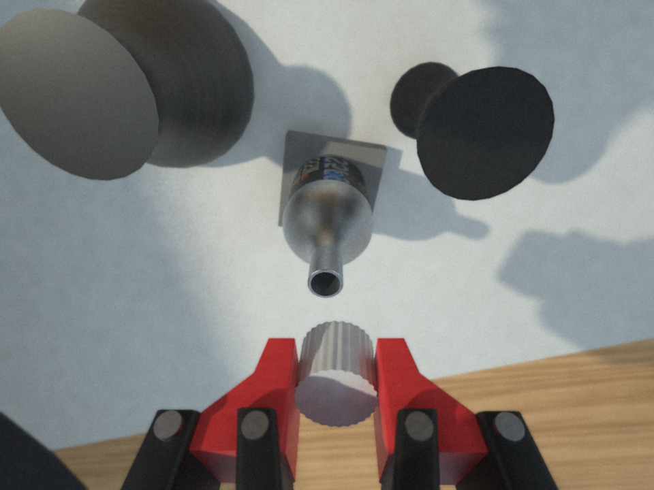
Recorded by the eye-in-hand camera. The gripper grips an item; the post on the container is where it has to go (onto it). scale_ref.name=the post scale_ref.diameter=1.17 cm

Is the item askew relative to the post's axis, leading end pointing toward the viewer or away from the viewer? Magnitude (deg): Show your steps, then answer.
If it were straight, the item would be seen about 47° from end-on
It's seen about 44° from end-on
Its rear end leans 47 - 44 = 3° toward the viewer, so its leading end points away from the viewer
=> 3° away
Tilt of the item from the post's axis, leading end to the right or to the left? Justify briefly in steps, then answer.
Leading end at (337, 348)
10 mm back along its center line: (336, 380)
If it were straight, that would be at (337, 382)
The difference has a component of 1.5 px to the left
At about 4.43 px/mm, that's 1.5 / 4.43 = 0.3 mm
Its rear end leans asin(0.3 / 10) = 2° that way, so its leading end points to the right
=> right
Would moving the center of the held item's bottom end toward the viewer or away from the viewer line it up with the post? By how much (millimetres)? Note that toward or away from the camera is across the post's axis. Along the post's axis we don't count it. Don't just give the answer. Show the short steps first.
Leading end at (337, 348), post at (325, 284)
Gap along the axis ≈ 28.2 mm
Pushed straight on, it lands at (337, 281)
Its miss has a component of 2.6 px toward the viewer
Scale that way ≈ 2.5 px/mm
Offset = 2.6 / 2.5 = 1.0 mm
=> 1.0 mm away
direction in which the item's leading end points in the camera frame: [0.06, -0.46, 0.89]
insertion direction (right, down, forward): [0.02, -0.50, 0.86]
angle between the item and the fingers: 17°
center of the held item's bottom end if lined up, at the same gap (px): (322, 351)
